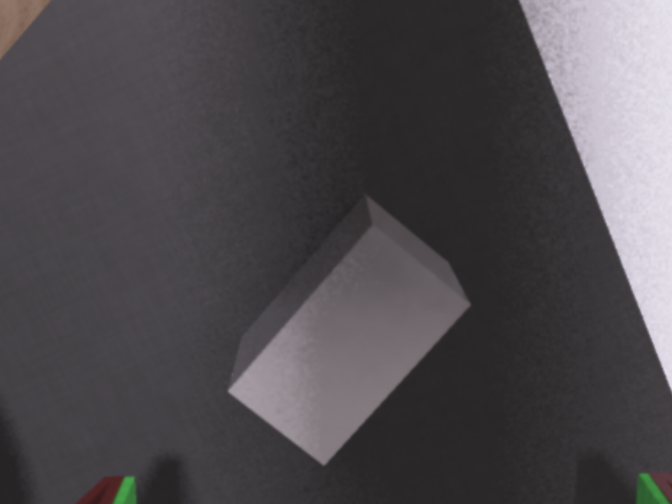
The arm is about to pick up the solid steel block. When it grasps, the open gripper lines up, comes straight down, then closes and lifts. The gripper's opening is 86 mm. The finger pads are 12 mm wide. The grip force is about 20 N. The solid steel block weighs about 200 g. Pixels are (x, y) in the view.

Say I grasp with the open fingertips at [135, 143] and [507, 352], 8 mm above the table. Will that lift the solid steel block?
Yes.
